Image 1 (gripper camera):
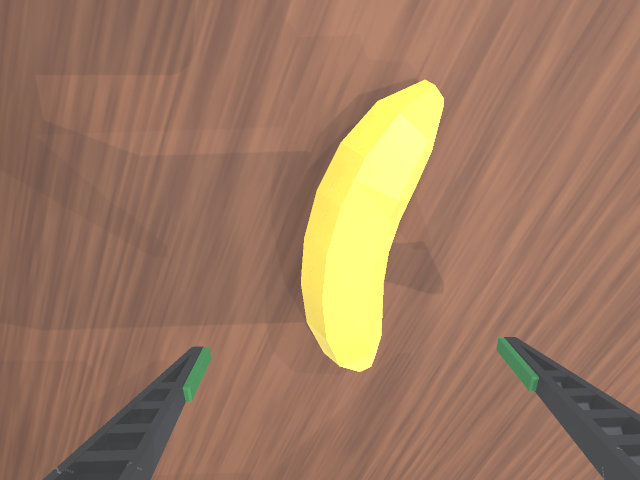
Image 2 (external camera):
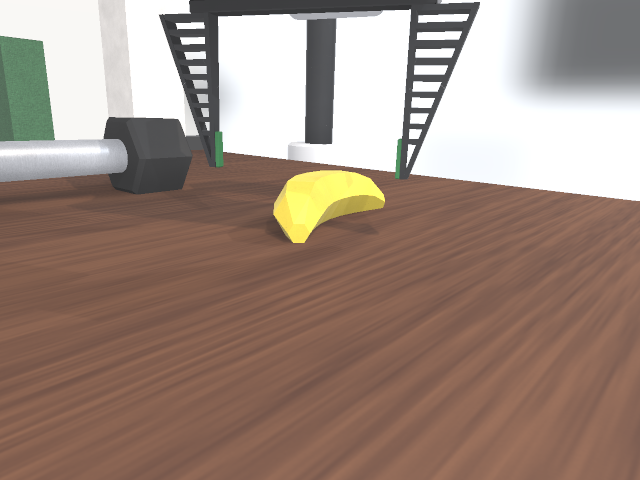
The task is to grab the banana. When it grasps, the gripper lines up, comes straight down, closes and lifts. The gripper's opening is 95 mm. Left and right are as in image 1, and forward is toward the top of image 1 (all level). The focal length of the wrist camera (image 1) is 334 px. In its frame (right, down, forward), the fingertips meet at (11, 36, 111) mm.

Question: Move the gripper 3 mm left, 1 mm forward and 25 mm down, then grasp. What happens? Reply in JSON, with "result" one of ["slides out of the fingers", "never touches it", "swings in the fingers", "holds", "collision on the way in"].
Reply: {"result": "holds"}

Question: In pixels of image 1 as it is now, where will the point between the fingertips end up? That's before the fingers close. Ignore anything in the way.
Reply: (340, 307)

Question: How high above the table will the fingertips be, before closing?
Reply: 5 mm
